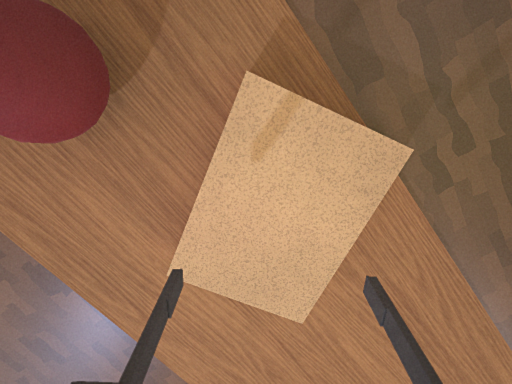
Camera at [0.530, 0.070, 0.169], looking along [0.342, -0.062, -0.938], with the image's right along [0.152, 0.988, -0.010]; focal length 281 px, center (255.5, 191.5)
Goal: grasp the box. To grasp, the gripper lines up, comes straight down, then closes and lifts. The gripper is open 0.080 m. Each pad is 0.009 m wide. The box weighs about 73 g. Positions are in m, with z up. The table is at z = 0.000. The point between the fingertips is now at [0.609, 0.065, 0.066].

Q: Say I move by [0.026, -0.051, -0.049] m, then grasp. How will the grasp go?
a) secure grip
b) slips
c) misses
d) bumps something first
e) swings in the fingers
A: d
